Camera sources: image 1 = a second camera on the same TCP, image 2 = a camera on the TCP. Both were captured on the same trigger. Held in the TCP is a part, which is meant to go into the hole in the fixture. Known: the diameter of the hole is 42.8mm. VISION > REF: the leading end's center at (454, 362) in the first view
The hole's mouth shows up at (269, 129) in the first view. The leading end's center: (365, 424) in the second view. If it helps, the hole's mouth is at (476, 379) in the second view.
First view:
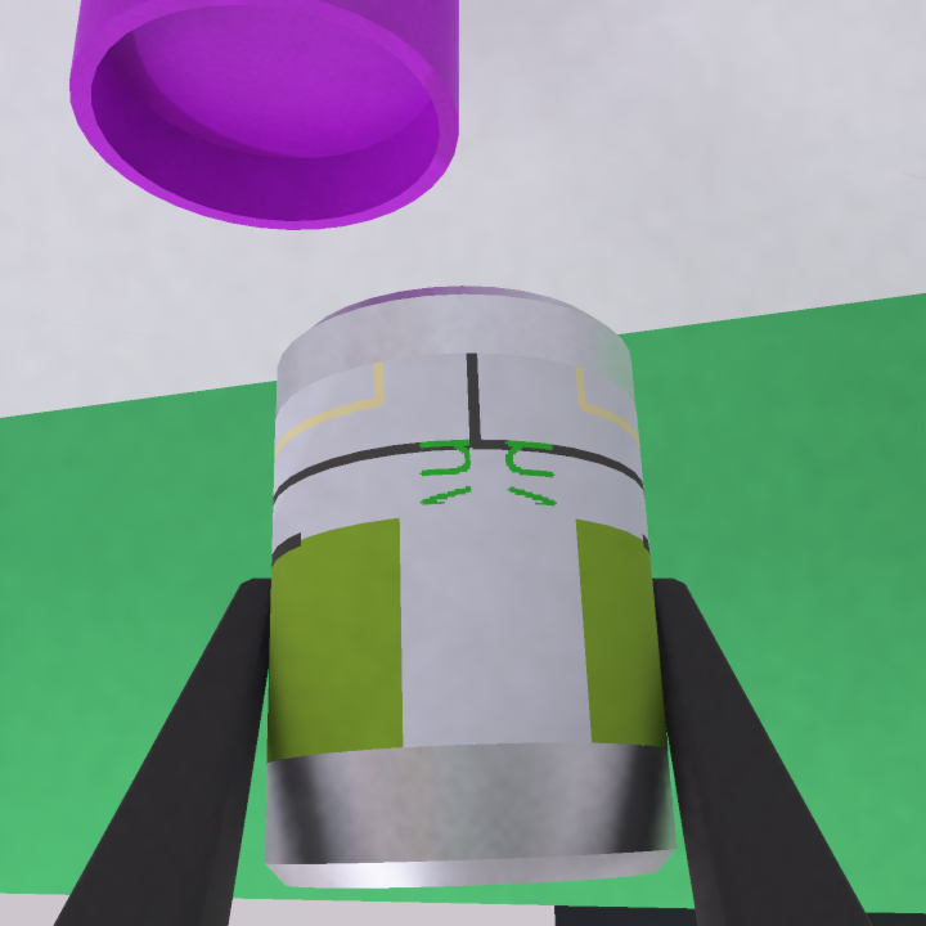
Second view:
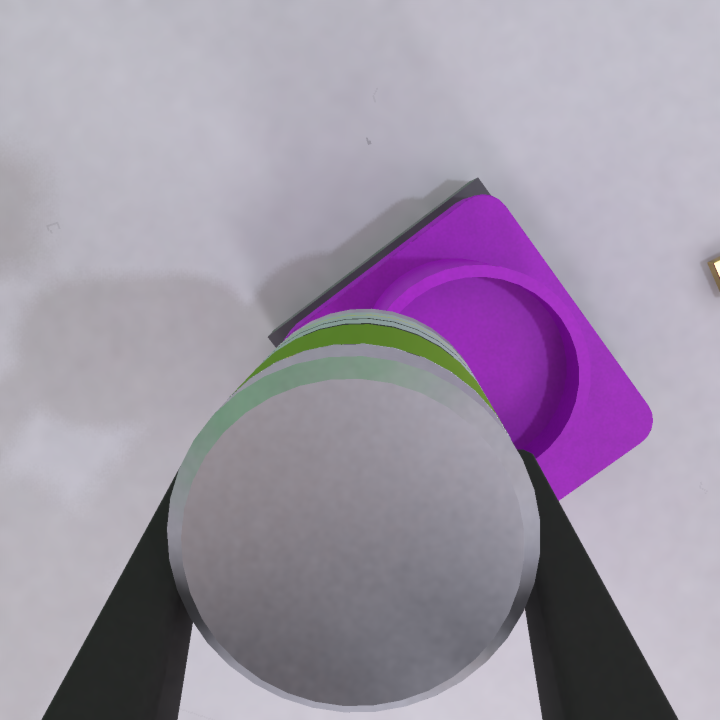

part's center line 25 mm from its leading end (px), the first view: (461, 576)
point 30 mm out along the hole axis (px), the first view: (254, 346)
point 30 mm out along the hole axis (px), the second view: (500, 410)
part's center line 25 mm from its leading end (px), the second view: (361, 466)
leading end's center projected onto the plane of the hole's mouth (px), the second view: (364, 388)
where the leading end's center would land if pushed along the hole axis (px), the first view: (454, 120)
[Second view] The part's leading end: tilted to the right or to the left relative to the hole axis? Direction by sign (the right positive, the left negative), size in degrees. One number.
2
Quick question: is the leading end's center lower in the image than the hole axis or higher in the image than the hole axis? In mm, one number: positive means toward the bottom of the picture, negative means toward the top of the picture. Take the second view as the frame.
1.8
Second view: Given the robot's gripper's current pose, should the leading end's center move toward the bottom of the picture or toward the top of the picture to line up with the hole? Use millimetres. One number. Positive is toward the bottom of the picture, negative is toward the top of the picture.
-1.8
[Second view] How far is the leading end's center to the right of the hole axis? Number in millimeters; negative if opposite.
-23.3
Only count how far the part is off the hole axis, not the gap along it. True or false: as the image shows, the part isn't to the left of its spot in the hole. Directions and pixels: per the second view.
False
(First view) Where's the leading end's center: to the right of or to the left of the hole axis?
right
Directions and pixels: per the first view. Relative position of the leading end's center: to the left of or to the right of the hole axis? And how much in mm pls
23.0 mm right
